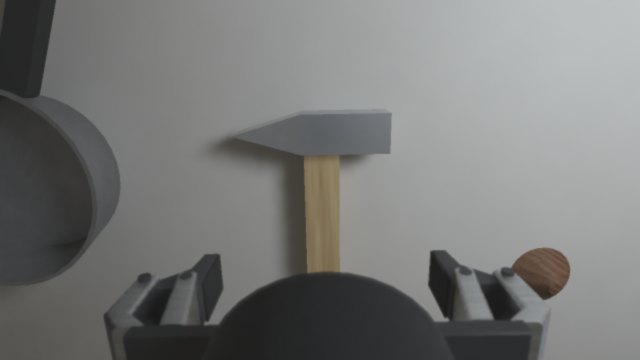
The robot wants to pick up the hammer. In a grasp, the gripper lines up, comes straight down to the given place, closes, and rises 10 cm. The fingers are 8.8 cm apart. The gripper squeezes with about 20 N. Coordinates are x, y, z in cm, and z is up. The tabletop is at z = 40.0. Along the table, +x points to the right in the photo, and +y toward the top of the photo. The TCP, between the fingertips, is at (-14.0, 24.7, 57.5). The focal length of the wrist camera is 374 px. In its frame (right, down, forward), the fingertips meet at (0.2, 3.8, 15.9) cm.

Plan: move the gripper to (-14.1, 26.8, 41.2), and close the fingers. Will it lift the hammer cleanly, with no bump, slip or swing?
No
